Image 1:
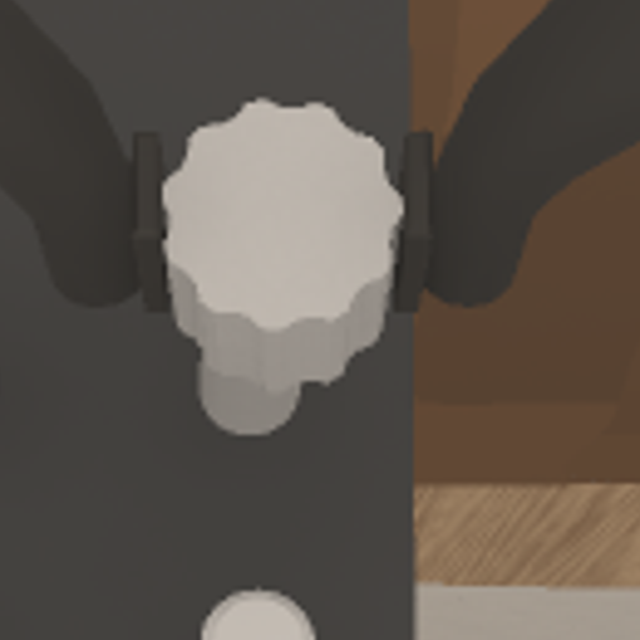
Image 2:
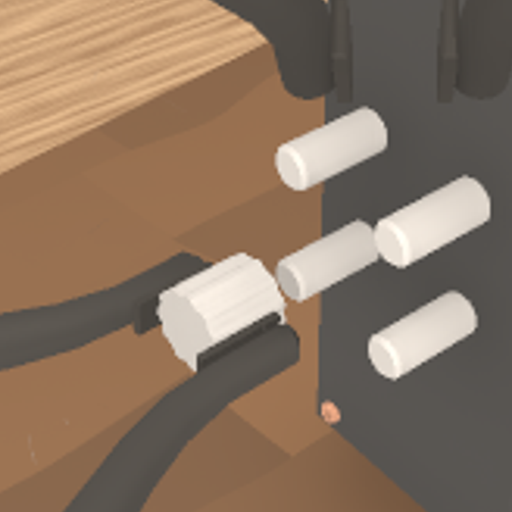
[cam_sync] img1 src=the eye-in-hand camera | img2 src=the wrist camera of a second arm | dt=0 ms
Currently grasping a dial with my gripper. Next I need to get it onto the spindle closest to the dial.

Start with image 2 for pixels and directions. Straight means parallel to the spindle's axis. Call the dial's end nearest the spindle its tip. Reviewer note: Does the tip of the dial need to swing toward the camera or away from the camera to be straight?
The tip needs to swing 4° toward the camera.
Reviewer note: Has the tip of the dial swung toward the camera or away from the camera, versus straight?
The tip has swung 4° away from the camera.
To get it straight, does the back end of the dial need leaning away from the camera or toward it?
Away from the camera
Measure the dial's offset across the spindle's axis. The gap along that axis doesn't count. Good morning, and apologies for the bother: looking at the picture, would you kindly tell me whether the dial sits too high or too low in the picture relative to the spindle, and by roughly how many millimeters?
Too high, by 1.0 mm
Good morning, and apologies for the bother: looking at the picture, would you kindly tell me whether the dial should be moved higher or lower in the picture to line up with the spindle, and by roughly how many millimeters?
Lower, by 1.0 mm
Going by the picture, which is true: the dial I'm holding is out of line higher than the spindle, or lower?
higher
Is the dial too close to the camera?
No.
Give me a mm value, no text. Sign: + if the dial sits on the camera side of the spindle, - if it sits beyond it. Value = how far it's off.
-0.9
